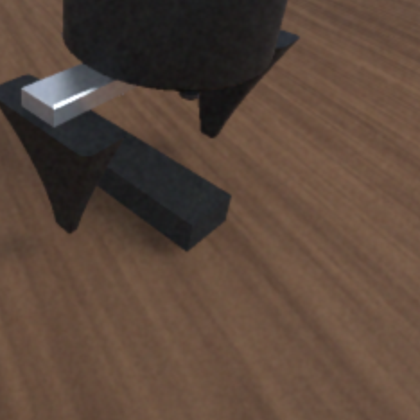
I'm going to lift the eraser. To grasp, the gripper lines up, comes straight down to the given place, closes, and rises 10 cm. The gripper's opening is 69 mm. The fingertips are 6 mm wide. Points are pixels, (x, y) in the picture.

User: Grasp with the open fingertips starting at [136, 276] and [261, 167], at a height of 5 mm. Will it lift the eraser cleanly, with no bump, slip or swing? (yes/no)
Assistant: yes
